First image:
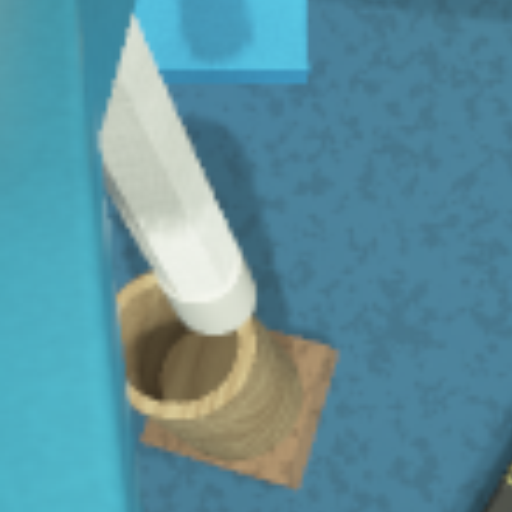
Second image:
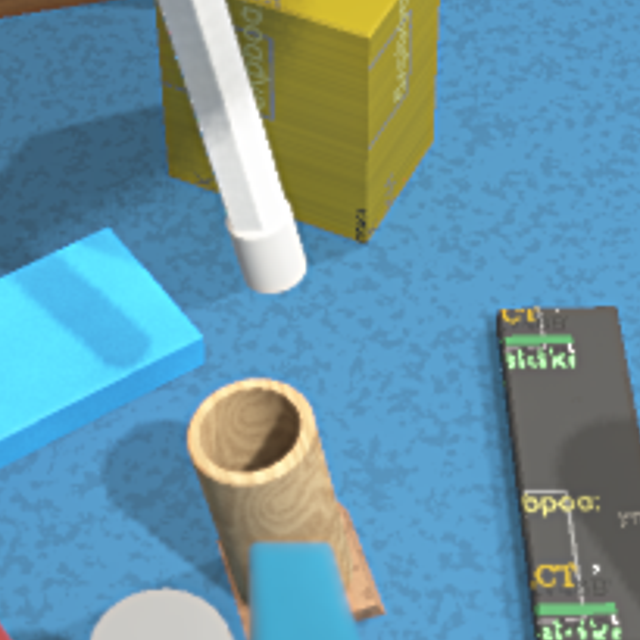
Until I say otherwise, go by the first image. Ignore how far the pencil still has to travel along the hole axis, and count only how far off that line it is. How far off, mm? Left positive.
-10.9 mm

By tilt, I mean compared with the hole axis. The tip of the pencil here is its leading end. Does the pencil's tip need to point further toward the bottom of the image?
No
